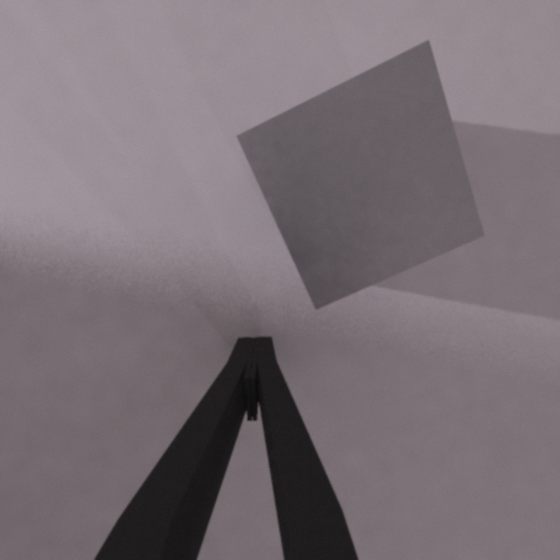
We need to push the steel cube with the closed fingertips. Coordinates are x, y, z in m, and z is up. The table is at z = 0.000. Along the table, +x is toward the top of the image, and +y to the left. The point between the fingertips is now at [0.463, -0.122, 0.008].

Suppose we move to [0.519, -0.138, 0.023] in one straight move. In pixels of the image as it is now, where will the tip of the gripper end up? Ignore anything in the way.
[290, 243]

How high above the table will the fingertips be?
0.023 m

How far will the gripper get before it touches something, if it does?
About 0.034 m

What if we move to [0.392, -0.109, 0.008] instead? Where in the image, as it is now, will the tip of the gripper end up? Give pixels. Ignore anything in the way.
[233, 472]

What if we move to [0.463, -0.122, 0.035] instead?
[252, 386]
